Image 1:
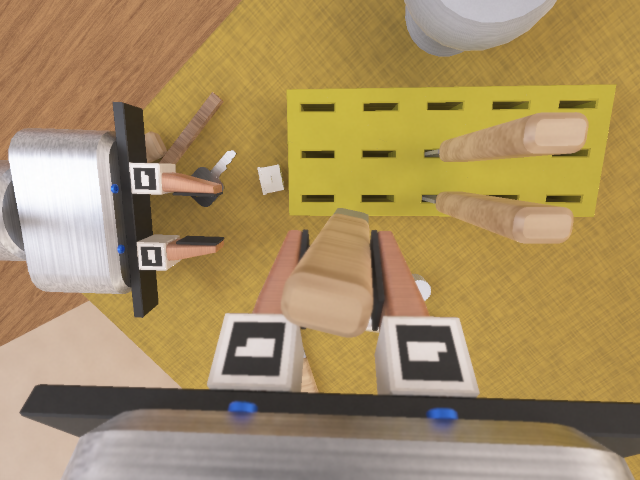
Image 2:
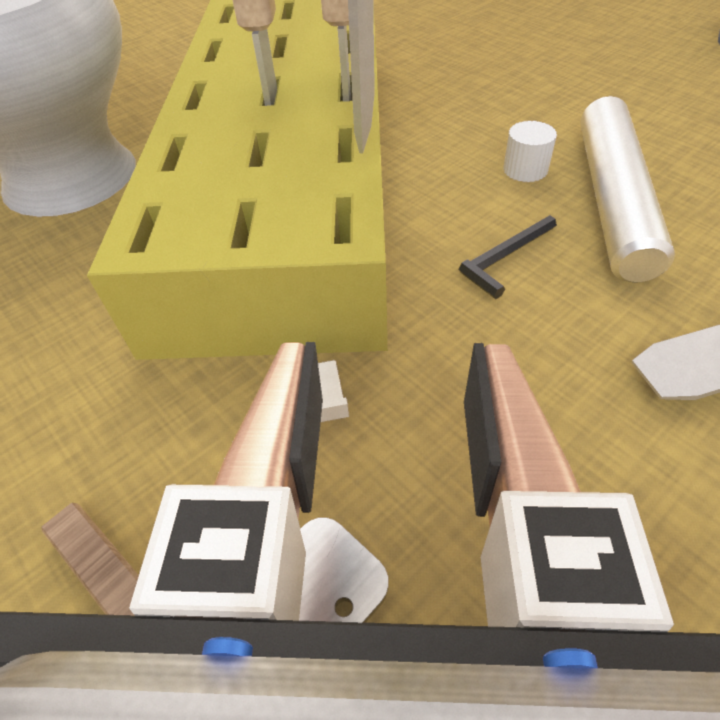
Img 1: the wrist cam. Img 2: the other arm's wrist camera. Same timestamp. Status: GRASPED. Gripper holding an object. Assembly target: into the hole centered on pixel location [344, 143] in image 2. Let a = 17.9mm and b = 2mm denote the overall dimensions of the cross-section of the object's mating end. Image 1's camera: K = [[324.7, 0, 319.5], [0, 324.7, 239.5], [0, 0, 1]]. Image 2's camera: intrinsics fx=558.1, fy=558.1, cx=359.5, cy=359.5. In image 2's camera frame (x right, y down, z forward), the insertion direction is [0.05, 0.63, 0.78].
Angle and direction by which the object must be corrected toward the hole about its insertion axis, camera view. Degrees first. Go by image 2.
11° counterclockwise

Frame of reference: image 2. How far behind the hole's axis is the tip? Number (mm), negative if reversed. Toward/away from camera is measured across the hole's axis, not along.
-15.8

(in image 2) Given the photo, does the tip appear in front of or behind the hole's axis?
in front

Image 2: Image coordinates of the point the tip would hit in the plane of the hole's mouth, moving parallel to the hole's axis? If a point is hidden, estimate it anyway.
(367, 170)

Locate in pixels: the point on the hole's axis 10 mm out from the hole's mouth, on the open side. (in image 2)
(342, 111)

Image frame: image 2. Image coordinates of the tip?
(365, 139)

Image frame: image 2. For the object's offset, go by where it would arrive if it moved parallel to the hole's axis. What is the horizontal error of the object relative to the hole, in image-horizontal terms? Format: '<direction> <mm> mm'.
right 6.0 mm

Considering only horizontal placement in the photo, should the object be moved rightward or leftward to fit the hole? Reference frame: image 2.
It should be moved leftward.

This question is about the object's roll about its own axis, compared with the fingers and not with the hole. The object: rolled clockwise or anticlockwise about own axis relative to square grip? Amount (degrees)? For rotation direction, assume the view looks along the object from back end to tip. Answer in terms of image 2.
clockwise, 11 degrees

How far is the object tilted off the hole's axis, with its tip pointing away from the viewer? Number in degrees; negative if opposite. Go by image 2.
5

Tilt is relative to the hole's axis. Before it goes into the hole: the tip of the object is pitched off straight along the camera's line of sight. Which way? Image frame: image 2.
Away from the lens

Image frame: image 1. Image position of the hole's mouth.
(377, 198)

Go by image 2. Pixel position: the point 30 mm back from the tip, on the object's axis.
(362, 23)

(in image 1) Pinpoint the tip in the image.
(352, 211)

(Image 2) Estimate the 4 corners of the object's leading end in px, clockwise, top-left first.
(367, 125), (371, 126), (362, 153), (359, 153)

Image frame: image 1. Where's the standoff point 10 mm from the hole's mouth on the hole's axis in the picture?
(379, 199)

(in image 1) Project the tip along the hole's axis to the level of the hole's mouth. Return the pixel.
(352, 209)

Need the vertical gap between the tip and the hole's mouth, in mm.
9.7 mm

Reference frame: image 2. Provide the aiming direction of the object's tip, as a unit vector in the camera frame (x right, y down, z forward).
[0.03, 0.56, 0.83]
